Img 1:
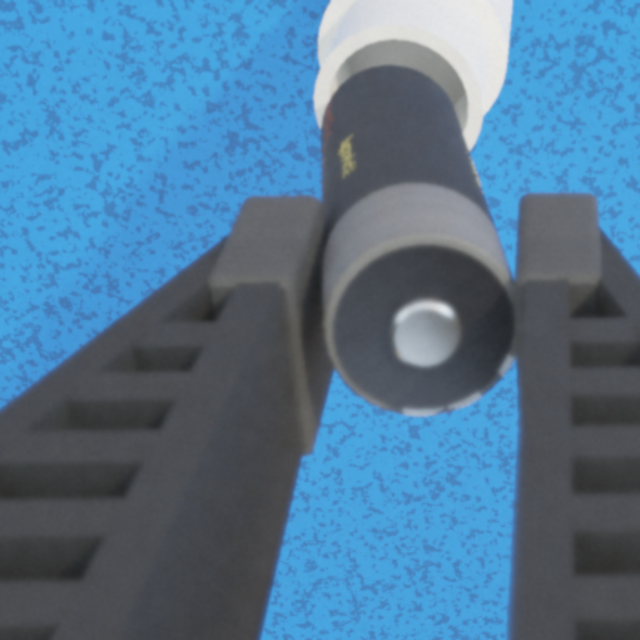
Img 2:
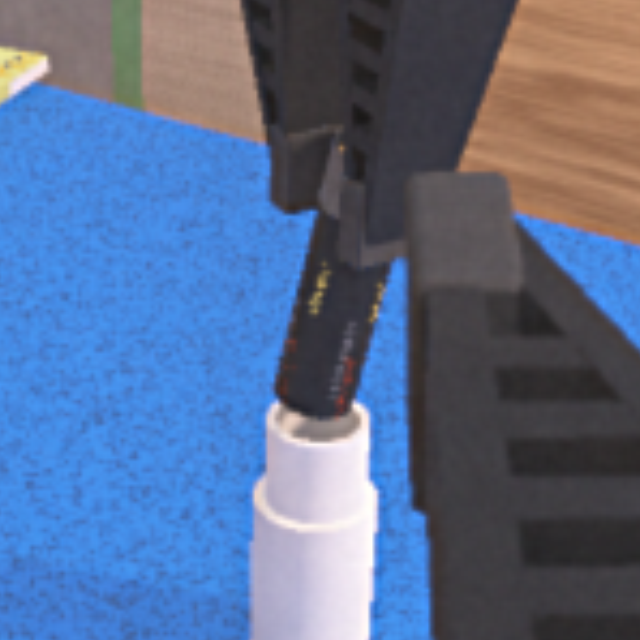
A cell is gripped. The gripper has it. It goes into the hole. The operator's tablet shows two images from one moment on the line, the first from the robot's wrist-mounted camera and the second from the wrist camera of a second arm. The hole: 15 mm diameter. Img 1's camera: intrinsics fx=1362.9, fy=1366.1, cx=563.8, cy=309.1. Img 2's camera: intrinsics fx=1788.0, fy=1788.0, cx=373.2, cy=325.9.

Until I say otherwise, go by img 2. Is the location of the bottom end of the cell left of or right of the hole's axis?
left

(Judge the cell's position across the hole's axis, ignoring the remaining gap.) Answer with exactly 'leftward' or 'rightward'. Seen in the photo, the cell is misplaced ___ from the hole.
leftward

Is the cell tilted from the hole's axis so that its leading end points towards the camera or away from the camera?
away

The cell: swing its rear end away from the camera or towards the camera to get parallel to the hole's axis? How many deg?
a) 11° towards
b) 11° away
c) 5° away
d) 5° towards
c

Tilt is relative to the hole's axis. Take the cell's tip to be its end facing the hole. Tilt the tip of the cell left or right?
Right

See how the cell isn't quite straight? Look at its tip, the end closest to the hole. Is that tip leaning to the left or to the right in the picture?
Left
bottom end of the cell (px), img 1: (390,131)
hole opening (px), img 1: (398,106)
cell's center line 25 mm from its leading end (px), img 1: (404,211)
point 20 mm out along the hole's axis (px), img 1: (377,186)
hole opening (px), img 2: (318,419)
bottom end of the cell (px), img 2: (313,396)
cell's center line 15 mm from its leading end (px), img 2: (331,325)
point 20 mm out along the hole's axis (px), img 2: (322,318)
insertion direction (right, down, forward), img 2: [-0.05, 0.88, 0.48]
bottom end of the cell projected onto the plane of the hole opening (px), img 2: (312,419)
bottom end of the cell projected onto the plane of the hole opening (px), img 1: (394,114)
